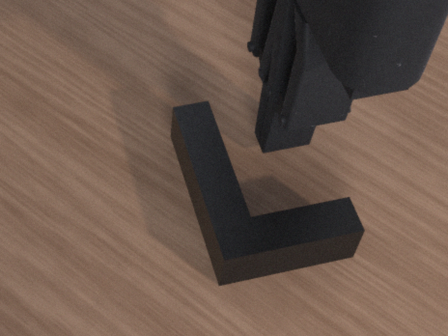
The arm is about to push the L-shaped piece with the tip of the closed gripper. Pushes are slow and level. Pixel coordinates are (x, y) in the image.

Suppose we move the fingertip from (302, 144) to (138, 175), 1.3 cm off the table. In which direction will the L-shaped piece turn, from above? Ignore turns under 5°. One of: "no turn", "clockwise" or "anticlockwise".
anticlockwise

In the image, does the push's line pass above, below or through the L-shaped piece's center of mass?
Above it

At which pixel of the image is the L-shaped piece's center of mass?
(244, 206)

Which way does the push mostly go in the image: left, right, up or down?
left
